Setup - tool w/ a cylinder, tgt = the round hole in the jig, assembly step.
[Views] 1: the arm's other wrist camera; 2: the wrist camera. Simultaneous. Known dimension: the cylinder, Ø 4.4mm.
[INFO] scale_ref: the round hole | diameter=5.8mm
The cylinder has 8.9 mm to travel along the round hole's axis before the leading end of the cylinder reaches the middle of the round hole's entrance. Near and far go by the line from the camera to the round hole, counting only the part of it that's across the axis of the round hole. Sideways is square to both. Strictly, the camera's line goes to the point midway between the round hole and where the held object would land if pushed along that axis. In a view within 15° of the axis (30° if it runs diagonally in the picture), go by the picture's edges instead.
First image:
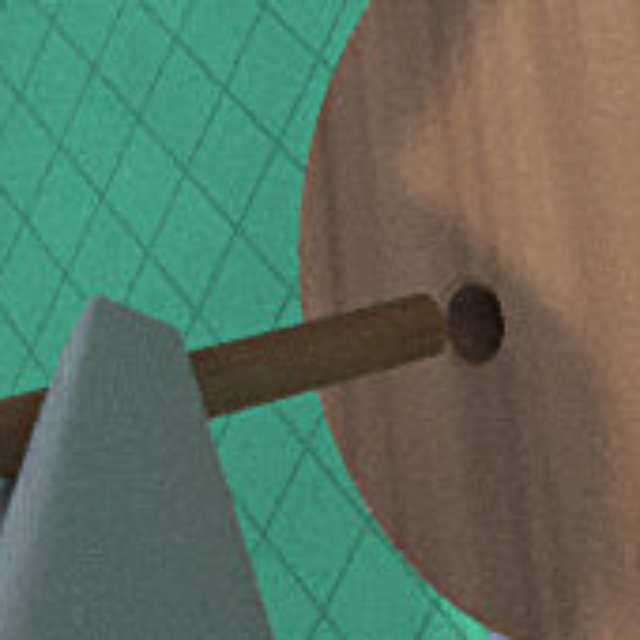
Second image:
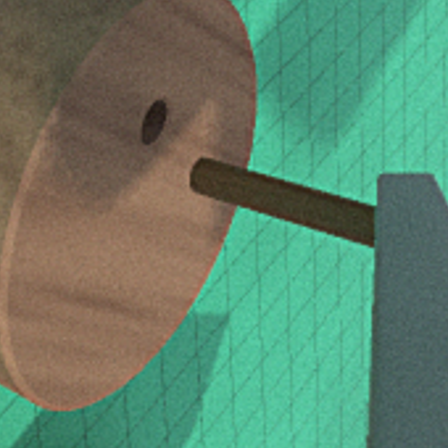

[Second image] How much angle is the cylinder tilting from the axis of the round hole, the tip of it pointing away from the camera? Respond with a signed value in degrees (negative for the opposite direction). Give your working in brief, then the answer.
If it were straight, the cylinder would be seen about 63° from end-on
It's seen about 52° from end-on
Its back end leans 63 - 52 = 11° nearer to the camera, so its tip points further from the camera
Answer: 11

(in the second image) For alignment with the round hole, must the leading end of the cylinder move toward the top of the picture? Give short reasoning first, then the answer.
Tip at [201, 175], round hole at [156, 123]
Gap along the axis ≈ 8.9 mm
Pushed straight in, it lands at [143, 150]
Its miss has a component of 30.2 px toward the bottom of the picture
Scale that way ≈ 8.28 px/mm
Offset = 30.2 / 8.28 = 3.6 mm
Answer: yes

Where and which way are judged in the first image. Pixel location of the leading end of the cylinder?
[425, 325]

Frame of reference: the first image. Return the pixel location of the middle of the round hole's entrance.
[470, 323]

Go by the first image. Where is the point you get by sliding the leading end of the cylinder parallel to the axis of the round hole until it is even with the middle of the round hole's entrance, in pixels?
[508, 326]

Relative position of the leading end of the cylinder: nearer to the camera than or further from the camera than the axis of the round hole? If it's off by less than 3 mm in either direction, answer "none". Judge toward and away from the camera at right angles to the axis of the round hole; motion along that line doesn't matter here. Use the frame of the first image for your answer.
nearer

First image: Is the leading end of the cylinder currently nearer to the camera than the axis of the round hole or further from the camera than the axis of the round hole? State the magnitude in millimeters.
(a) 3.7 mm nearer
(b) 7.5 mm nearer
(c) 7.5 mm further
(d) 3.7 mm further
a
